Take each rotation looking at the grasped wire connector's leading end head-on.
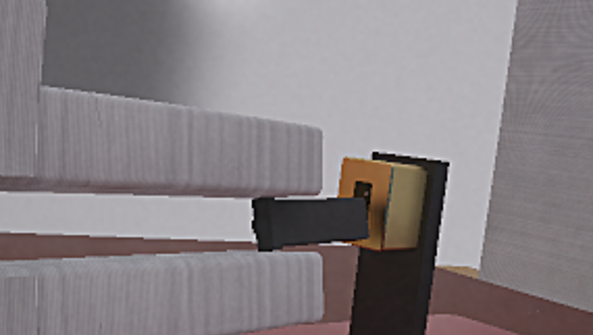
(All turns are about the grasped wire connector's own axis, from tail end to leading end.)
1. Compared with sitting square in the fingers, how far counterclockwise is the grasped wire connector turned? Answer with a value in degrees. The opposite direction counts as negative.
-9

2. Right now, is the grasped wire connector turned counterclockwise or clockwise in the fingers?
Clockwise

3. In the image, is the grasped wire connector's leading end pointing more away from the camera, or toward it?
Away
